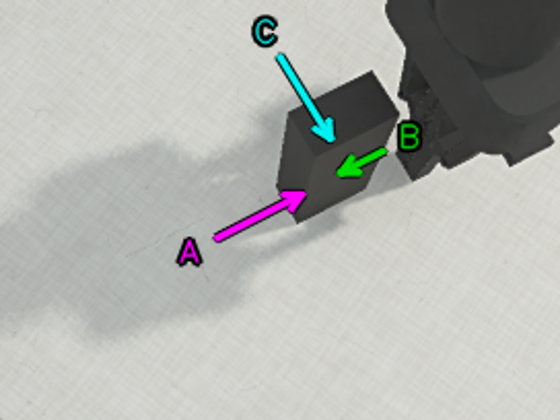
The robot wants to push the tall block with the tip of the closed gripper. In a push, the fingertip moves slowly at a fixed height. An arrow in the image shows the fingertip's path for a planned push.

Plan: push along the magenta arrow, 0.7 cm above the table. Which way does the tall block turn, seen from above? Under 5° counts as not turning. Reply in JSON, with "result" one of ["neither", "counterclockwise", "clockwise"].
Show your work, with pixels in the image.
The push goes from [217, 238] to [302, 194].
In the image, it goes mostly right.
The center of mass is at [331, 155]. Projected to the push's height, it's at [321, 184].
The push's line passes through the center of mass.
Pushing right, through the center of mass, slides it with almost no turn.
Answer: {"result": "neither"}
